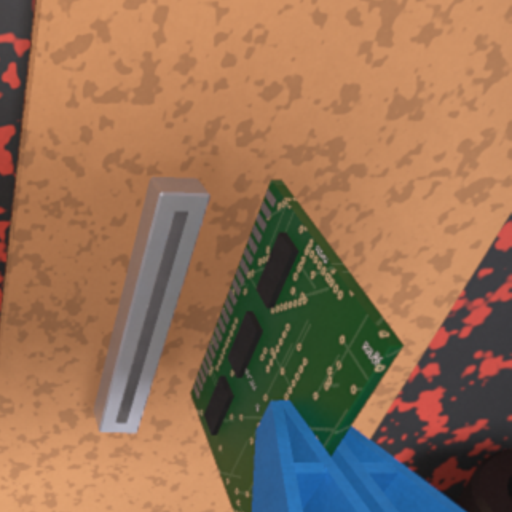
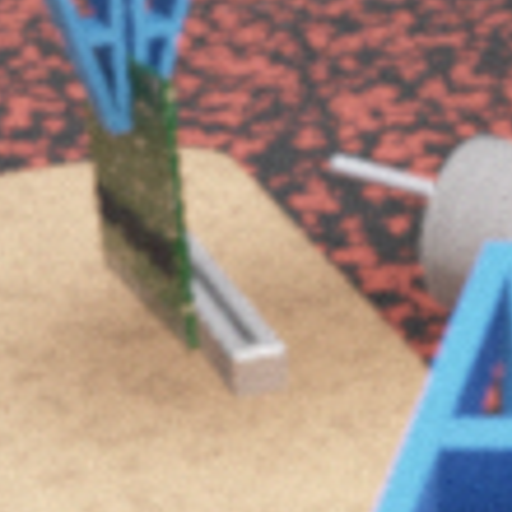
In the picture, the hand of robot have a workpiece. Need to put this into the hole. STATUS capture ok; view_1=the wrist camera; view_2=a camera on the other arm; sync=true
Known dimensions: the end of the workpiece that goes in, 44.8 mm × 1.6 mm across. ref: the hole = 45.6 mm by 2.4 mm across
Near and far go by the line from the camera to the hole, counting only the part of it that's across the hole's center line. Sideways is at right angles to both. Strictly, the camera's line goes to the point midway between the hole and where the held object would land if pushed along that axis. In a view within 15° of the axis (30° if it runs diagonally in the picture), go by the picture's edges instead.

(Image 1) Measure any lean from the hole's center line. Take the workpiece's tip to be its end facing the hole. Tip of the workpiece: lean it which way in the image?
Left
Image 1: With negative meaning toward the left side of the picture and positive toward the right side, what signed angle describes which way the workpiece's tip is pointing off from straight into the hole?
+3°
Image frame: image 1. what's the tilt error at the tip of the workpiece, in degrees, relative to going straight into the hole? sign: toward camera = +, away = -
+5°
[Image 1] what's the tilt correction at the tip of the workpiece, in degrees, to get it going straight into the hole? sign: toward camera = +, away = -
-5°
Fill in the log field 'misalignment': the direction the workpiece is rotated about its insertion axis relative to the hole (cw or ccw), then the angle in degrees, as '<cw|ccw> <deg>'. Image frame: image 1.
ccw 2
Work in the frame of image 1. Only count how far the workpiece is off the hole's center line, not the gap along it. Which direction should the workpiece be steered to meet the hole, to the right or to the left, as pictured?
It should be steered to the left.
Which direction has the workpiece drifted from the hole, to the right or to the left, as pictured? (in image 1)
It has drifted to the right.
